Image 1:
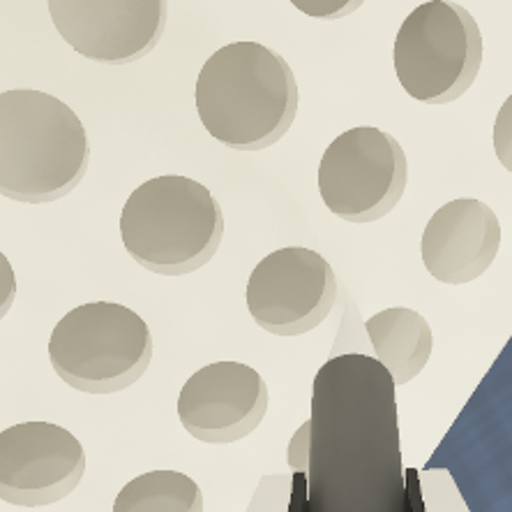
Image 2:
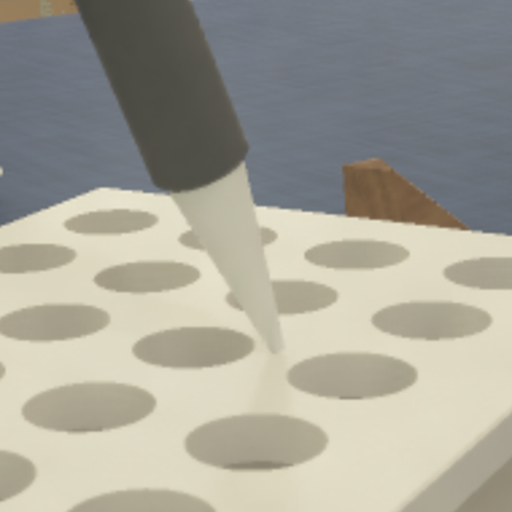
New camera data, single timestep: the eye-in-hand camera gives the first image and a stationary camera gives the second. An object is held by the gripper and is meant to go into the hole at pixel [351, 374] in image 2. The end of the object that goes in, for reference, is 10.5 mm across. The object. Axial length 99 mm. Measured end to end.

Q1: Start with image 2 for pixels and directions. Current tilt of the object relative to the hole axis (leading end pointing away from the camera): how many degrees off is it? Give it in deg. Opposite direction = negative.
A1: 9
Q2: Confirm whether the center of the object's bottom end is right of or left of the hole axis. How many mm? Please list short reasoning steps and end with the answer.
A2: Leading end at (277, 348), hole at (351, 374)
Gap along the axis ≈ 0.5 mm
Pushed straight in, it lands at (277, 352)
Its miss has a component of 73.5 px left
Scale that way ≈ 7.79 px/mm
Offset = 73.5 / 7.79 = 9.4 mm
So: left, 9.4 mm
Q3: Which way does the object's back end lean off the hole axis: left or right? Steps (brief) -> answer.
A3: Leading end at (277, 348)
30 mm back along its center line: (195, 150)
If it were straight, that would be at (271, 125)
The difference has a component of 75.2 px left
At about 8.01 px/mm, that's 75.2 / 8.01 = 9.4 mm
Its back end leans asin(9.4 / 30) = 18° that way, so its leading end points right
So: left
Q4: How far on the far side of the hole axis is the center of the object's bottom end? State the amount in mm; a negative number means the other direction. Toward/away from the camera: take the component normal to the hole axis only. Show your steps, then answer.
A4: Image 2: leading end at (277, 348), hole at (351, 374)
Image 1: leading end at (351, 306), hole at (393, 348)
Let g be the gap along the axis, d the offset away from image 2's camera, and s the offset to the right in image 2
s ≈ -9.4 mm
In image 2 it looks 3.5 mm out along the axis: 0.93 g + 0.36 d + 0.01 s = 3.5
In image 1 it looks -10.7 mm out along the axis: 0.53 g - 0.57 d + 0.63 s = -10.7
Solving: g = 0.5 mm, d = 8.8 mm
So: 8.8
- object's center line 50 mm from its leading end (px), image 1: (355, 475)
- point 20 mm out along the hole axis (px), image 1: (436, 391)
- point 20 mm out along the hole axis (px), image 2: (349, 222)
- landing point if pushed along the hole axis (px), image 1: (350, 305)
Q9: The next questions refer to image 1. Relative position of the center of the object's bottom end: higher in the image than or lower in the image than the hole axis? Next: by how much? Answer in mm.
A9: higher, 9.9 mm
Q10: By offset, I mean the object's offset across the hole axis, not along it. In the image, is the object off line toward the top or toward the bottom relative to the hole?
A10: Toward the top
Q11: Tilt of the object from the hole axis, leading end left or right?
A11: right
